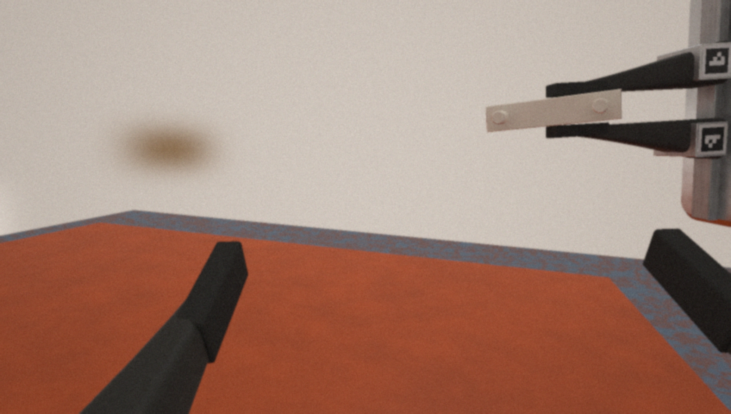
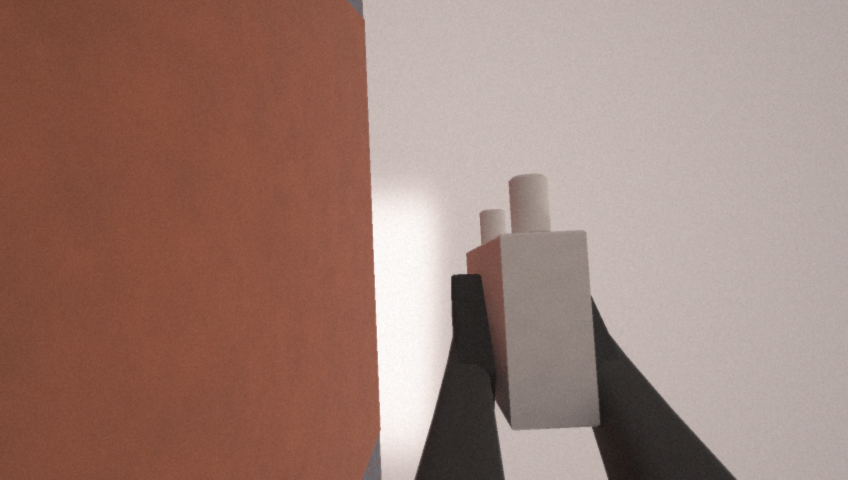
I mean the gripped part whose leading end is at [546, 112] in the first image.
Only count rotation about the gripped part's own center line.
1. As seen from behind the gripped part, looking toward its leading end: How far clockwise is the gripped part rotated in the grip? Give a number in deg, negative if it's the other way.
+2
